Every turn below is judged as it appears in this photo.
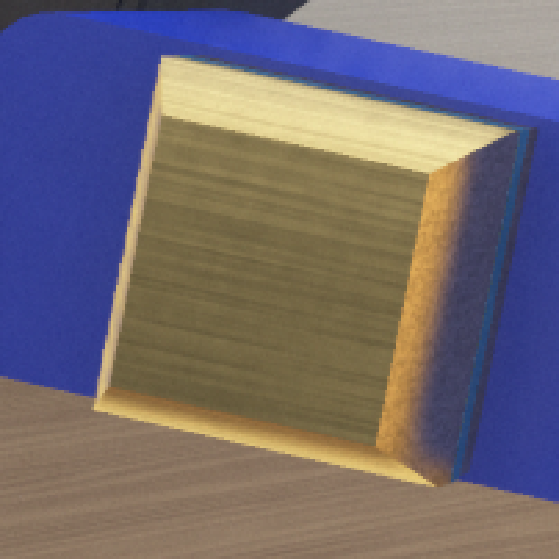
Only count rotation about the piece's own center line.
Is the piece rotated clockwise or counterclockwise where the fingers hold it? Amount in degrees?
counterclockwise, 25°

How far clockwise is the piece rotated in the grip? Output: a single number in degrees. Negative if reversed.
-25
